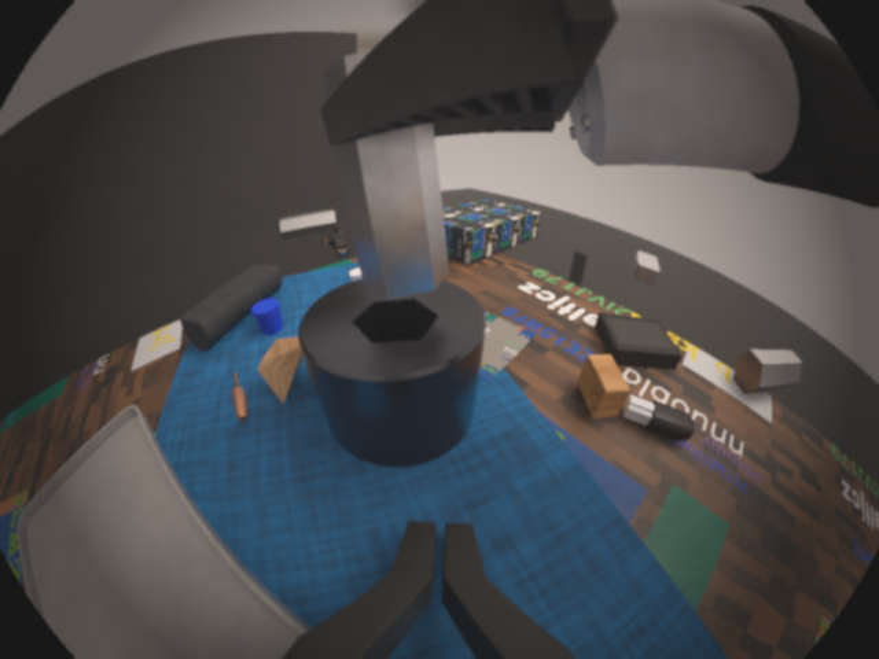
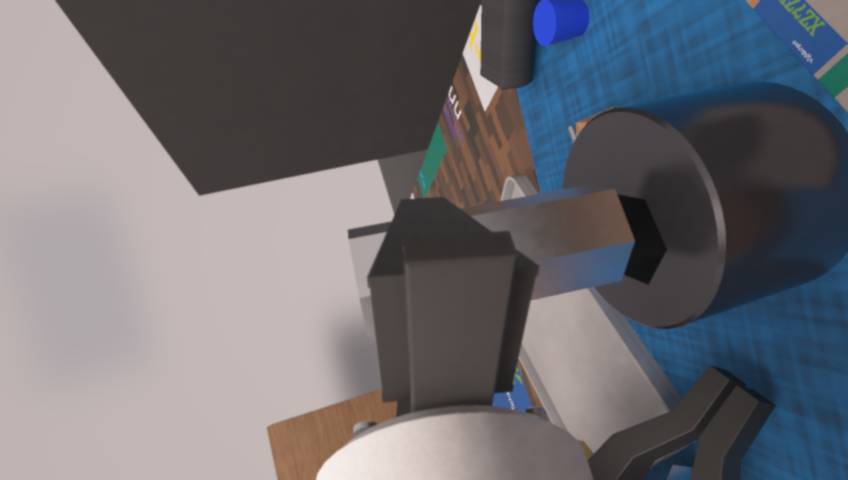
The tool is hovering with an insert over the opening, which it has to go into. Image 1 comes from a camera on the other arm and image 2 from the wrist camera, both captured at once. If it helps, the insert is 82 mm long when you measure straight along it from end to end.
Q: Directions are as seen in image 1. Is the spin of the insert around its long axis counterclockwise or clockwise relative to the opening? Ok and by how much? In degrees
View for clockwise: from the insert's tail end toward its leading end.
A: 3° counterclockwise
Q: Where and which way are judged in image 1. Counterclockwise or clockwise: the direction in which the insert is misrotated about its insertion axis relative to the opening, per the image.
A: counterclockwise
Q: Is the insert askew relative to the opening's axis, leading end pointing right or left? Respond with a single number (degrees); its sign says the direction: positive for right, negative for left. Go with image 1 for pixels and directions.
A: +7
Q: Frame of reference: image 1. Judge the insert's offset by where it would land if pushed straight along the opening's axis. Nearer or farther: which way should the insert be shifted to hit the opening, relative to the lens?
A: Nearer
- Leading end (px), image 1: (406, 278)
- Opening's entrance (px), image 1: (395, 318)
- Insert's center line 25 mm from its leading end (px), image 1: (396, 216)
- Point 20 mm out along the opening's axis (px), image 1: (391, 272)
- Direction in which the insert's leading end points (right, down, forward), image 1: [0.11, 0.82, 0.56]
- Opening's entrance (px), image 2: (628, 237)
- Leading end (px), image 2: (603, 231)
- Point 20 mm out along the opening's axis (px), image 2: (579, 251)
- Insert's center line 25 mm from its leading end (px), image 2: (531, 245)
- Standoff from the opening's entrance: 14 mm
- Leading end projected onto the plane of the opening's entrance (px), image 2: (638, 221)
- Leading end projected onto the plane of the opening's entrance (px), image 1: (408, 308)
